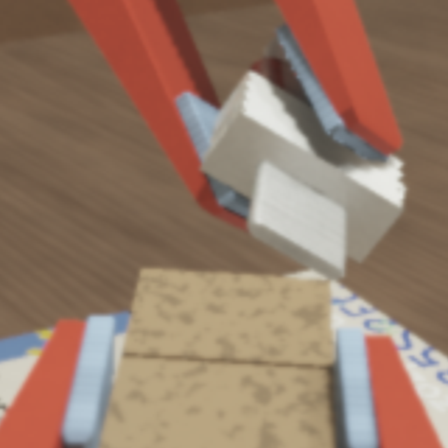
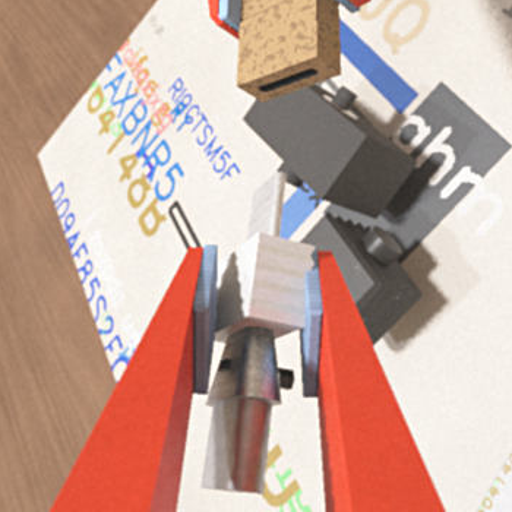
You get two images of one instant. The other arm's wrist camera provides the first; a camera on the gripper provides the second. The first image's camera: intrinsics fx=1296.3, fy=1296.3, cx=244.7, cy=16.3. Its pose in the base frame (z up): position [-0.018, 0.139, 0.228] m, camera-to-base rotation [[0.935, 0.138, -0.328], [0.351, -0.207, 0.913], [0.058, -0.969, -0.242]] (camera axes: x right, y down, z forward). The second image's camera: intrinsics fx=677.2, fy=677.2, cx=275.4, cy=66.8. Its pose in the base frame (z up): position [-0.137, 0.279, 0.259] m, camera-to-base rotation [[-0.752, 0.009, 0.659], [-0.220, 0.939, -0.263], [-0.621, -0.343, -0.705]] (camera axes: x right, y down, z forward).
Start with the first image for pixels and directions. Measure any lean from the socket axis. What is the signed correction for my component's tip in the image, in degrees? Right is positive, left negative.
2°
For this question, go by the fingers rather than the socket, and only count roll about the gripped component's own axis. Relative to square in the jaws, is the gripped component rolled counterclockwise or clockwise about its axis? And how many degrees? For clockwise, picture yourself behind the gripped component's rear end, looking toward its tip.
clockwise, 21°
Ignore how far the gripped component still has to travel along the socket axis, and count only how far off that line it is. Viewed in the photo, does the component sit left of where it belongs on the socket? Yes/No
No
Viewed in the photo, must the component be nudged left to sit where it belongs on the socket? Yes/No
Yes
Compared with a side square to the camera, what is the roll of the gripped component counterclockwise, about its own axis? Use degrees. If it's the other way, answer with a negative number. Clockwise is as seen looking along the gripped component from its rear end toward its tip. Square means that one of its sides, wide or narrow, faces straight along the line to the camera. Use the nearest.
28
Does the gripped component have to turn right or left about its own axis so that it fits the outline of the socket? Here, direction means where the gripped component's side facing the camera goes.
left
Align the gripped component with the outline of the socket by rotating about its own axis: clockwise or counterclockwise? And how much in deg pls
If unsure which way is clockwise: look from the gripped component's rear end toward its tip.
clockwise, 30°
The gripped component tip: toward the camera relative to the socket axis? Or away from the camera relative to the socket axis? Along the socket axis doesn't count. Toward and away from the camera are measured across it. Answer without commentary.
away
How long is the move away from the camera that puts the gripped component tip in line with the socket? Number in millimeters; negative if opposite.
-3.0
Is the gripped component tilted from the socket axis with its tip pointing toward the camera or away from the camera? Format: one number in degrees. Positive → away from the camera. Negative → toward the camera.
5
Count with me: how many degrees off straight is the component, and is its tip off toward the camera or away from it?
5 degrees, away from the camera.
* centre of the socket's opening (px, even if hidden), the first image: x=234, y=309
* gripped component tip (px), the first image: x=295, y=251
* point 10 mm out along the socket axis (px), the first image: x=239, y=258
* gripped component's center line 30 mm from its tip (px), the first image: x=307, y=123
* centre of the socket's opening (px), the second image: x=287, y=80
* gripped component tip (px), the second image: x=269, y=183
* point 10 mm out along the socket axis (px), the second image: x=286, y=130
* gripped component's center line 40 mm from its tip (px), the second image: x=237, y=438
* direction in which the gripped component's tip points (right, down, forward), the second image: [0.11, -0.83, 0.55]
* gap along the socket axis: 17.7 mm
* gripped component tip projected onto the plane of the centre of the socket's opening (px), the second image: x=272, y=96
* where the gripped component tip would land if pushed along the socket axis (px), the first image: x=294, y=340
